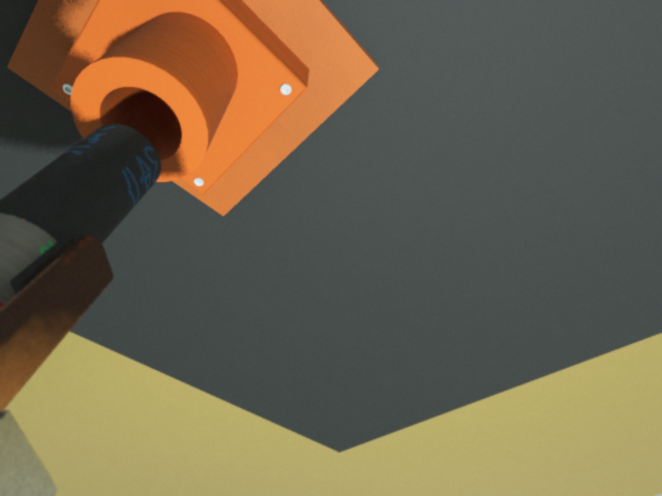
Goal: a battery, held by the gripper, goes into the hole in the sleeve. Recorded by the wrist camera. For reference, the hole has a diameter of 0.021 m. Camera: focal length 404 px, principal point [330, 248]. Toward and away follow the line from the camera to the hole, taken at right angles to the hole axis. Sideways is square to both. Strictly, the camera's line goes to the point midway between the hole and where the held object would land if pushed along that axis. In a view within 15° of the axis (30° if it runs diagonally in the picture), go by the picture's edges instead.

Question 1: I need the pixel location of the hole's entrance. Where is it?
[141, 126]

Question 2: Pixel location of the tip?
[127, 156]

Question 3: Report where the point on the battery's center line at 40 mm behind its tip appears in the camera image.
[21, 254]

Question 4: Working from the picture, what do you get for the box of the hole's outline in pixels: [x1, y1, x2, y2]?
[99, 86, 181, 160]

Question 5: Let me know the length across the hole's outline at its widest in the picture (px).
90 px

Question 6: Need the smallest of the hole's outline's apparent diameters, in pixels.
65 px

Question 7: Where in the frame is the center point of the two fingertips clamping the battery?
[23, 261]

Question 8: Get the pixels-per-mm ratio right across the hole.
4.3

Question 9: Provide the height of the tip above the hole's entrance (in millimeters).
7 mm

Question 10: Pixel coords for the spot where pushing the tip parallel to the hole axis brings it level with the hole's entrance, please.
[137, 143]

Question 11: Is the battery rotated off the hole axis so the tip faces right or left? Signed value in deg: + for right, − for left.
6

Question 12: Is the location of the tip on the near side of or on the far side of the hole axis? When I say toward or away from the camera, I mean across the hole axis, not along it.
far side

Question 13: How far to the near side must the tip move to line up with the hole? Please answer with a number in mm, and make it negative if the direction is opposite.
5

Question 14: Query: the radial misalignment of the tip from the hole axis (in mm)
6 mm
